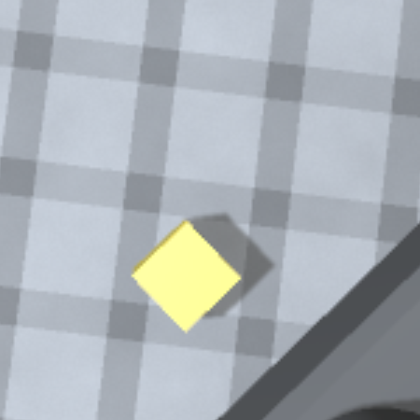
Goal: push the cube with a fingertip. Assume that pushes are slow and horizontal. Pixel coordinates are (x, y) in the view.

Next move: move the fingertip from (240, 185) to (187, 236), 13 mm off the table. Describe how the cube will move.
It slides, and turns counterclockwise by about 20° (seen from above).
